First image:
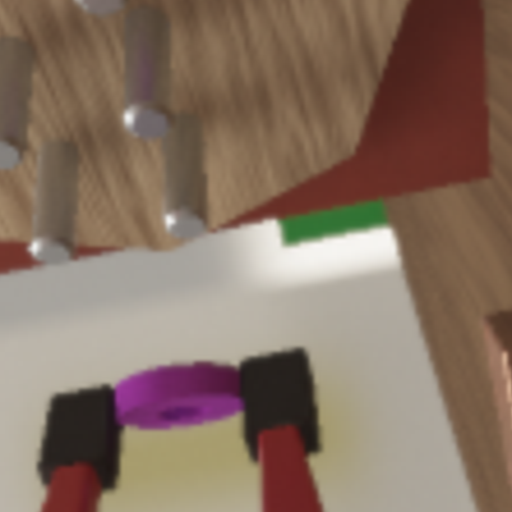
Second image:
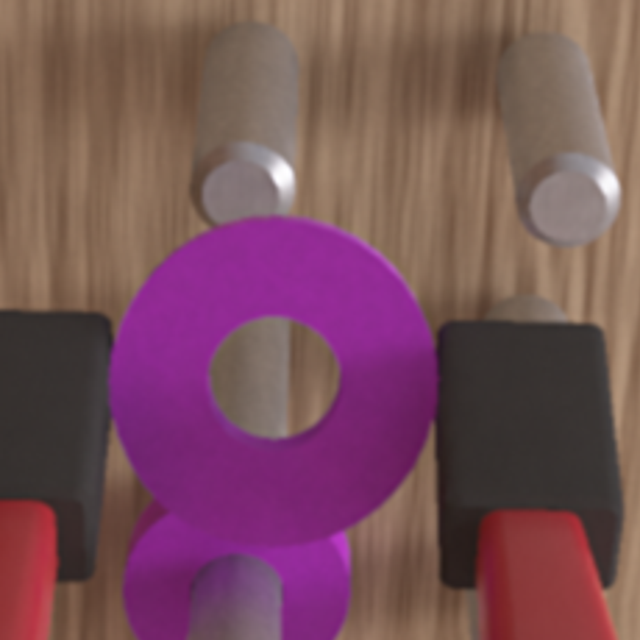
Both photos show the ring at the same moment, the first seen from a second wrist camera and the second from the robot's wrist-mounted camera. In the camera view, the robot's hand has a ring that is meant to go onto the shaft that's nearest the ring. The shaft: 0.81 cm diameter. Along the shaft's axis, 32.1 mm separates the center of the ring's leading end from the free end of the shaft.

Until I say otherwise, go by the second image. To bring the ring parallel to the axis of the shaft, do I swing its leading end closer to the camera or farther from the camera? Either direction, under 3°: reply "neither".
Closer

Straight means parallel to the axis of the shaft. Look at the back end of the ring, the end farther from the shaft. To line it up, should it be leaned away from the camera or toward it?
Away

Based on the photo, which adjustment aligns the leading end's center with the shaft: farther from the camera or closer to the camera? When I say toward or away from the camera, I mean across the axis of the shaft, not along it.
Farther

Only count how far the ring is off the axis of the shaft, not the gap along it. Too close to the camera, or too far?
Too close.
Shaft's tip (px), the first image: (187, 227)
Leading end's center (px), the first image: (179, 380)
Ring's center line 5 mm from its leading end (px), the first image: (182, 410)
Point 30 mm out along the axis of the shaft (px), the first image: (194, 360)
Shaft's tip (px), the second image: (241, 195)
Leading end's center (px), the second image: (274, 373)
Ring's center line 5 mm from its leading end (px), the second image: (274, 383)
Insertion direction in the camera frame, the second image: [-0.03, -0.38, 0.92]
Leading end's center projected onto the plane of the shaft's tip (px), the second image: (283, 175)
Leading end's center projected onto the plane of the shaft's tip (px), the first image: (173, 238)

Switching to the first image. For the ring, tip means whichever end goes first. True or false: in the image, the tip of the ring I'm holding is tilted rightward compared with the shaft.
False
